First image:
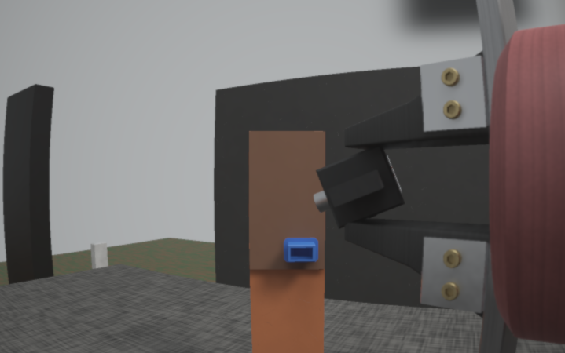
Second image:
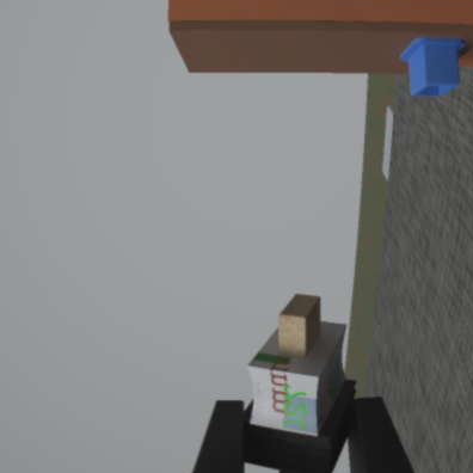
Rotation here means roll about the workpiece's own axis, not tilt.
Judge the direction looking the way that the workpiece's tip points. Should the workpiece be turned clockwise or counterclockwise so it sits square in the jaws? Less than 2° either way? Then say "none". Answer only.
Clockwise
